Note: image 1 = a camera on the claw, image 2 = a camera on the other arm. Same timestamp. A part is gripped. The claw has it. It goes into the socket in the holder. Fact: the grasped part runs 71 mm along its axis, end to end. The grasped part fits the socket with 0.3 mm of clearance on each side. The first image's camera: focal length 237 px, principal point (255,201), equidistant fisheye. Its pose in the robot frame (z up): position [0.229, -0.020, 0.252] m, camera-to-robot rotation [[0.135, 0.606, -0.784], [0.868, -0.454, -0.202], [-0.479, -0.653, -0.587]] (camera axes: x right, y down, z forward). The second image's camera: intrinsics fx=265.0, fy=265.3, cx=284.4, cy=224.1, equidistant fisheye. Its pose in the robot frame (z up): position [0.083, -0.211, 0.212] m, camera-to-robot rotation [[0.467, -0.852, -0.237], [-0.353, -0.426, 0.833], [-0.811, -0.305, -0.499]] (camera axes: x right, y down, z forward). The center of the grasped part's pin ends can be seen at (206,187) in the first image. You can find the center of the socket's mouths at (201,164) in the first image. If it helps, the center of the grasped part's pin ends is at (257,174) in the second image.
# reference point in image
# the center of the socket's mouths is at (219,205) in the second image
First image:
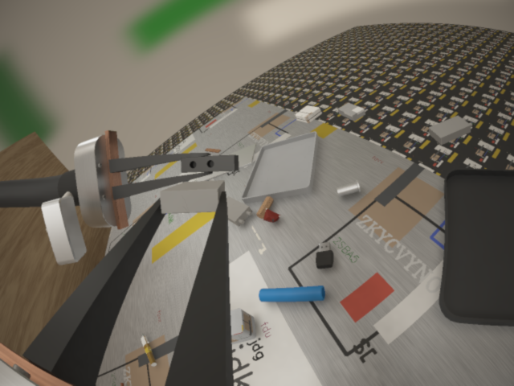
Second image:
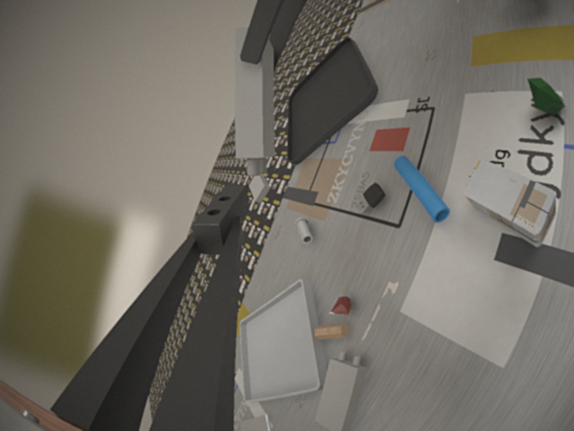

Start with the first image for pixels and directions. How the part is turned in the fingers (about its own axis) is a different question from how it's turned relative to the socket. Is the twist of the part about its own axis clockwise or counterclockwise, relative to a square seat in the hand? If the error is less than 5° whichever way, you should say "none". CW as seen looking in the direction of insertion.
none
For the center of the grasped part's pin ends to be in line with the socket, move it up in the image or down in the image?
up
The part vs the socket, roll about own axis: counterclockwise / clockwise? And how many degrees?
0°
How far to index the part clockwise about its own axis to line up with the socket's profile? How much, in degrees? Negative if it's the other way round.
0
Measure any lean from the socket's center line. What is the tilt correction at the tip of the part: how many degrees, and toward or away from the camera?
13° toward the camera
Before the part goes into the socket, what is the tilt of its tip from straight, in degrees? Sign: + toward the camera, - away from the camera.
-13°
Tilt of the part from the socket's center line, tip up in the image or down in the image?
up
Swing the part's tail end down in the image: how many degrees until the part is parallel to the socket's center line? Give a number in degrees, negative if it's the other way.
-2
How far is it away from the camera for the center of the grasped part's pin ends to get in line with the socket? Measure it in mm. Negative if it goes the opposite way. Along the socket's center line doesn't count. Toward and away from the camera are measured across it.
6
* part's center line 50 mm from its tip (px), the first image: (195,196)
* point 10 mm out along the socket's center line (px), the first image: (197,164)
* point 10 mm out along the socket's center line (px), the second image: (216,186)
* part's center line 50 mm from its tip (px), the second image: (256,75)
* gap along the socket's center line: 13 mm
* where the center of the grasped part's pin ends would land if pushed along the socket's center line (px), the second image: (260,198)
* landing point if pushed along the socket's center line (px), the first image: (211,186)
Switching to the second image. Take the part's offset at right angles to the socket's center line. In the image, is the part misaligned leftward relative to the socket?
No
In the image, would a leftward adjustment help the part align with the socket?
Yes
